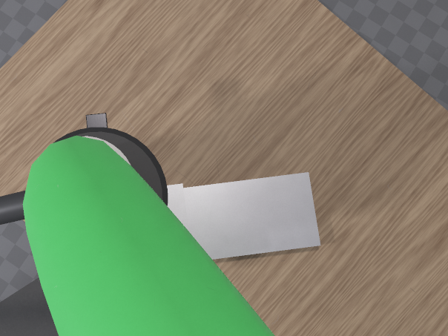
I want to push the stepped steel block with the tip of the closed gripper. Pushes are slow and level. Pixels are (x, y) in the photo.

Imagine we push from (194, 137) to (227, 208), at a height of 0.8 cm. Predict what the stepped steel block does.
It slides, and turns clockwise by about 25° (seen from above).
